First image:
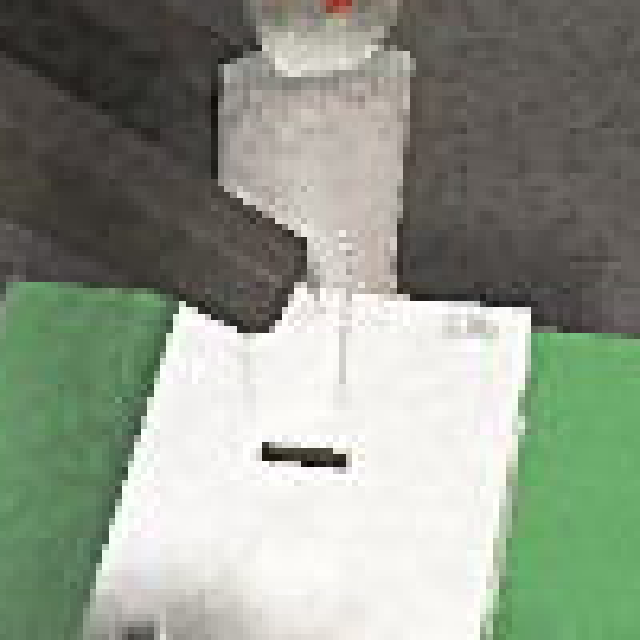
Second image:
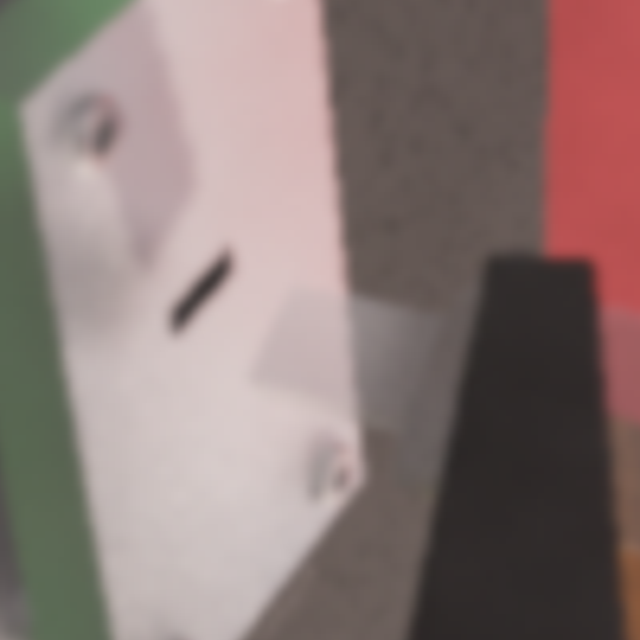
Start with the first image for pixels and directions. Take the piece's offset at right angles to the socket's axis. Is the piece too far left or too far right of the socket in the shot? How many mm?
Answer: Left, 0.9 mm
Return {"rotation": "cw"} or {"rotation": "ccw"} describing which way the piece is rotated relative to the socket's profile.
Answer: {"rotation": "ccw"}
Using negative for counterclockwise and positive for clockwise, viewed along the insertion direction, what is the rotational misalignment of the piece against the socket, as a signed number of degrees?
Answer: -22°
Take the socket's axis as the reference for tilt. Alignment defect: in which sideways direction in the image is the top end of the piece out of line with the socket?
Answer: Right
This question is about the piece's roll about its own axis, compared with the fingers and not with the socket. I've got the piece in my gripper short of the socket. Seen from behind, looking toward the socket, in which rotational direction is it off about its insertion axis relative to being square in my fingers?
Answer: Counter-clockwise
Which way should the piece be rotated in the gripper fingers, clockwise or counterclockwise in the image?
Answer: Clockwise
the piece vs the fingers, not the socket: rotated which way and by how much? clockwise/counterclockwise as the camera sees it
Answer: counterclockwise, 30°
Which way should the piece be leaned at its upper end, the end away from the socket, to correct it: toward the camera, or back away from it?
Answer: Toward the camera
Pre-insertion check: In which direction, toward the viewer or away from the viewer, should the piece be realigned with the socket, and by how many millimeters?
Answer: Away from the viewer, 1.7 mm
